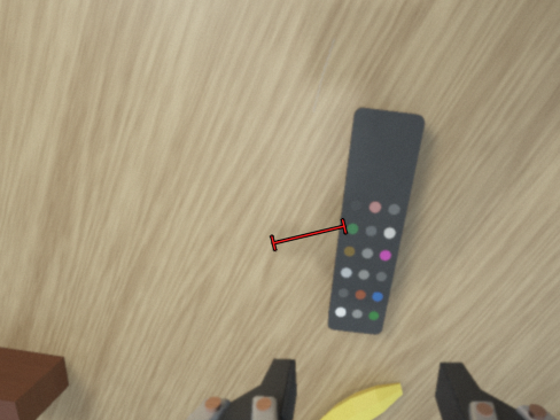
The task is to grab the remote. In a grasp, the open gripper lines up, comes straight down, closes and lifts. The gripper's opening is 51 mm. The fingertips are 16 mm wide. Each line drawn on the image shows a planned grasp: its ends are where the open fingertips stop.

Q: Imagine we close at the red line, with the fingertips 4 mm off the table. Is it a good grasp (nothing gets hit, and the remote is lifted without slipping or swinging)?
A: No.
